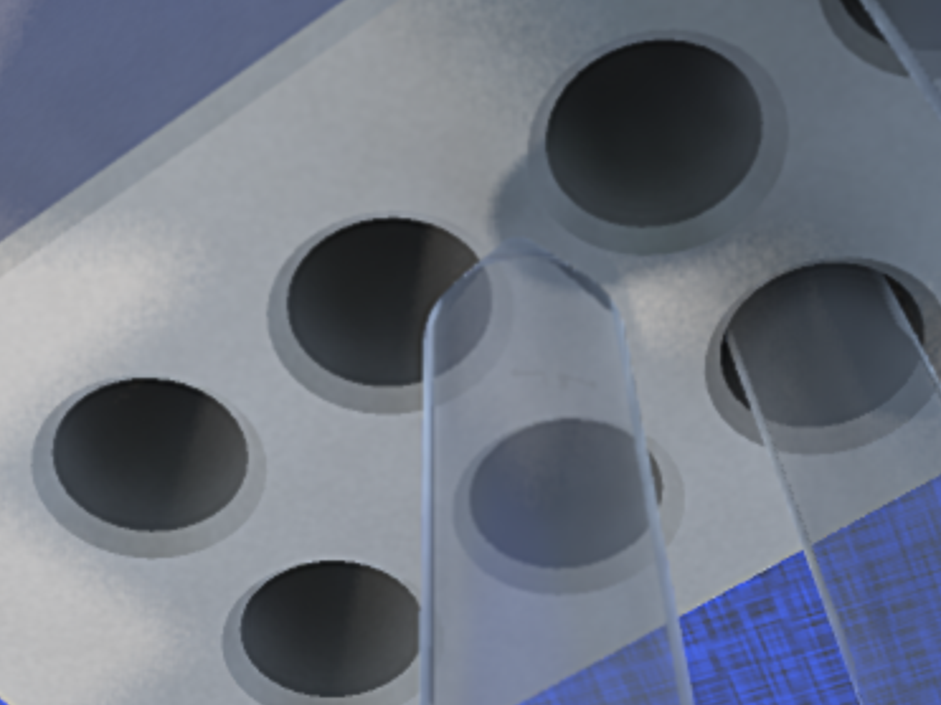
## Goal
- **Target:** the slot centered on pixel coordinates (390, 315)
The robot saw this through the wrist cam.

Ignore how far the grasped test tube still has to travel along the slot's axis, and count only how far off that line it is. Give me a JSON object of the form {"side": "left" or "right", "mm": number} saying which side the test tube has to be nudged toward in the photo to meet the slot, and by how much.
{"side": "left", "mm": 8.6}
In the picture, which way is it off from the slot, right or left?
right
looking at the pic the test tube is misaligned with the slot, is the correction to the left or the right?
to the left
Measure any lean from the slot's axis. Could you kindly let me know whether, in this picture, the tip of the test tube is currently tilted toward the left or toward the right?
The tip is tilted toward the right.
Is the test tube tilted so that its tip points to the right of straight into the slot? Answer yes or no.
yes
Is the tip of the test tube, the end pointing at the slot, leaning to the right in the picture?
Yes
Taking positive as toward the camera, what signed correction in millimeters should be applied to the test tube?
-5.0 mm
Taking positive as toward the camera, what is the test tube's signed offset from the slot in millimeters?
+5.0 mm
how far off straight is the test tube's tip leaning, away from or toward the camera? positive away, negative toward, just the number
+5°
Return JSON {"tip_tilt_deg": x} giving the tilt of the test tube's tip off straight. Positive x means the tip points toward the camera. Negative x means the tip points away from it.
{"tip_tilt_deg": -5}
